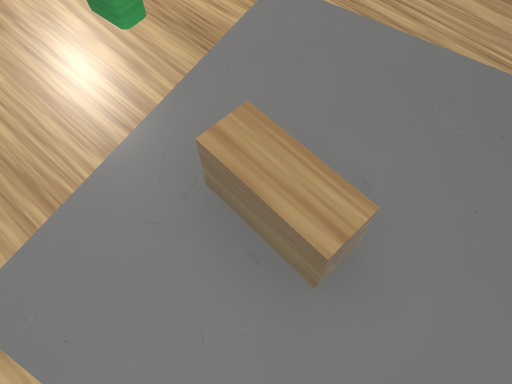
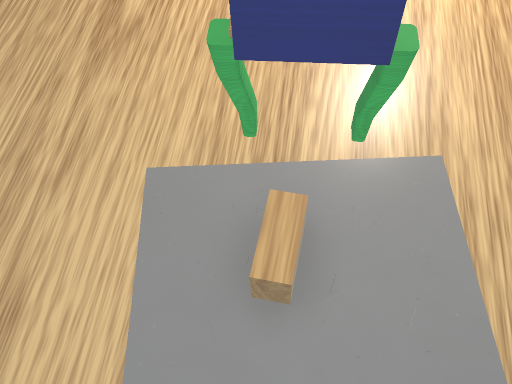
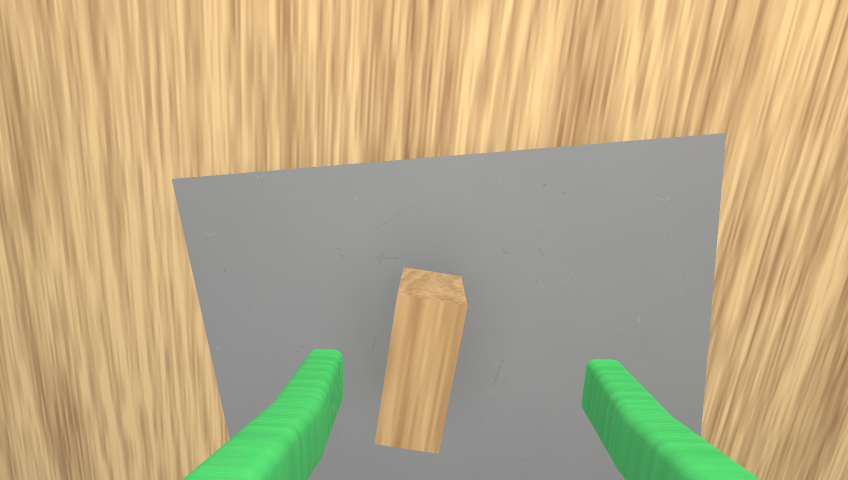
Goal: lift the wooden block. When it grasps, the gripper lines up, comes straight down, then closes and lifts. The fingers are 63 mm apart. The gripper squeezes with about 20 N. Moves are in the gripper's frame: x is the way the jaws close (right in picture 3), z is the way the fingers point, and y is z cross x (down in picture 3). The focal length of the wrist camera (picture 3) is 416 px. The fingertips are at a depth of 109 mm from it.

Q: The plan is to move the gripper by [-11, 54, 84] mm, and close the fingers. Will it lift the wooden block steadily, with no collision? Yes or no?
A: Yes

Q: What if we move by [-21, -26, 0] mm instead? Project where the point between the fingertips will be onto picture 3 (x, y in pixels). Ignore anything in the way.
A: [381, 285]

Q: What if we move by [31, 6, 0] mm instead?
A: [579, 406]

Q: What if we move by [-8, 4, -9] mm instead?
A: [432, 416]

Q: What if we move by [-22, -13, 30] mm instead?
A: [392, 290]
